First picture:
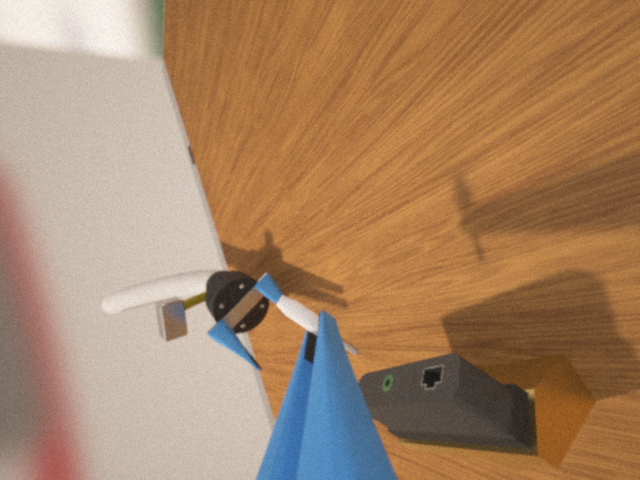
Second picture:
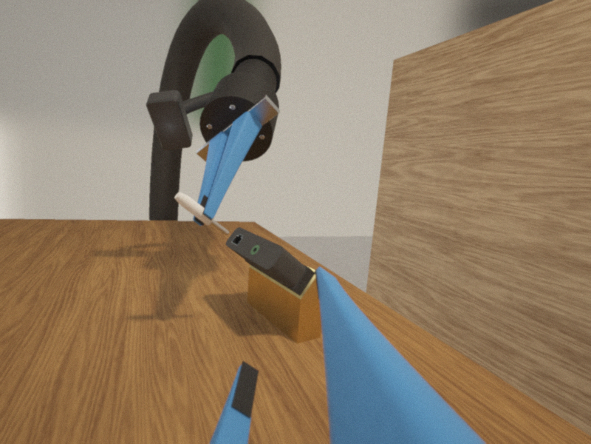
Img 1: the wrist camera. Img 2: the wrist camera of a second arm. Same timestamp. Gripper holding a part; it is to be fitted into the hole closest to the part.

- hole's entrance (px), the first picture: (387, 382)
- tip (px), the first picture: (357, 352)
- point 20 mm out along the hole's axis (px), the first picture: (358, 364)
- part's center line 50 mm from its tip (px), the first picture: (279, 300)
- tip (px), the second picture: (227, 233)
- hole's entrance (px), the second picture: (254, 249)
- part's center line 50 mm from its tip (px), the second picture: (177, 195)
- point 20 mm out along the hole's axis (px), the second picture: (238, 236)
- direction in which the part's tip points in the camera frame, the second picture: [0.64, 0.58, 0.51]
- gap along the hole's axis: 25.3 mm
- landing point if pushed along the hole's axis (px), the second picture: (249, 250)
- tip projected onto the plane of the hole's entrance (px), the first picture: (396, 376)

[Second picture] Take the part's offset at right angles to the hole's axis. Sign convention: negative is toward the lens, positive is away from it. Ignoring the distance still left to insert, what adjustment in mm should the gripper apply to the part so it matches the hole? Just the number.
-6.4

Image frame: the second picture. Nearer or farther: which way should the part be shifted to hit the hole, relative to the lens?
Nearer

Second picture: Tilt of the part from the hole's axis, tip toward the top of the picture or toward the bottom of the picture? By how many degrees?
up, 1.0 degrees

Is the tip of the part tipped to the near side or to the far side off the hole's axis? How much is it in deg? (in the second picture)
near side, 2.2 degrees

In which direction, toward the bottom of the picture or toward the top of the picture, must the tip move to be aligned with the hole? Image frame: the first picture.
down

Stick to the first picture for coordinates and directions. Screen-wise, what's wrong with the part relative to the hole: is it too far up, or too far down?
It's too far up on the screen.
